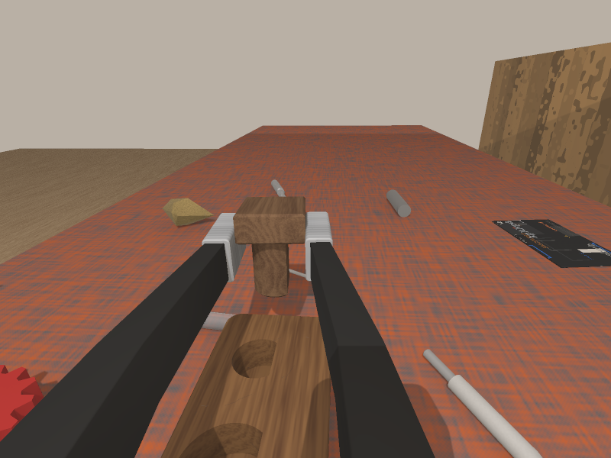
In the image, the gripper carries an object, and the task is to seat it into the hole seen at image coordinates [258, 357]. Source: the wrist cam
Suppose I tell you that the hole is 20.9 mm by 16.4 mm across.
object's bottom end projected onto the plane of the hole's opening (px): (277, 303)
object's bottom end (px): (276, 287)
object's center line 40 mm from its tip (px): (272, 208)

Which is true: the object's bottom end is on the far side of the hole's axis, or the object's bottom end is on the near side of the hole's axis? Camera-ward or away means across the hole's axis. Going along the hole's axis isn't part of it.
far side

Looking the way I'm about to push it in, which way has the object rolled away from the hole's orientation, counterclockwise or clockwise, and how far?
Counterclockwise, 5°.

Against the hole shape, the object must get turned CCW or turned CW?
CW
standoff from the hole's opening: 9.7 mm
